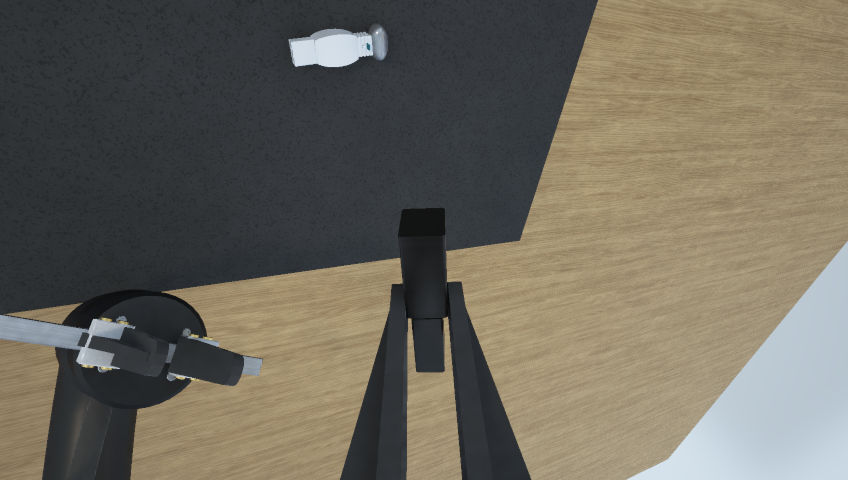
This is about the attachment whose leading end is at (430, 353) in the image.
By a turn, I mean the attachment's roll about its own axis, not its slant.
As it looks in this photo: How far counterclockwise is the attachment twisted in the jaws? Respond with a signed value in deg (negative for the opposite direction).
-2.9
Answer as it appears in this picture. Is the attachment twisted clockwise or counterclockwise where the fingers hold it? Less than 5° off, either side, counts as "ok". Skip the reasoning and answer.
ok
